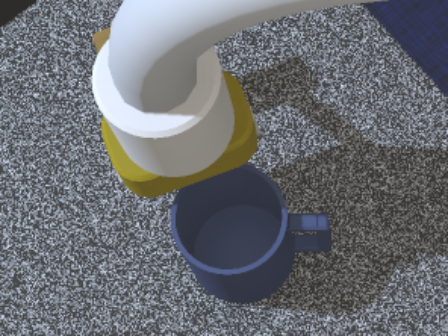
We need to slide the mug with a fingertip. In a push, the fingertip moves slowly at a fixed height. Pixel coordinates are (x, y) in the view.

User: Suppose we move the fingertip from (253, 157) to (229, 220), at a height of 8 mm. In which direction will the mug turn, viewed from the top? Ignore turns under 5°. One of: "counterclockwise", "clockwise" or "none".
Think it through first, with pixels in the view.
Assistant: In the view, it goes mostly down.
The center of mass is at (245, 238). Projected to the push's height, it's at (249, 249).
The push's line passes left of the center of mass.
Pushing down, left of the center of mass, turns it counterclockwise.
Answer: counterclockwise
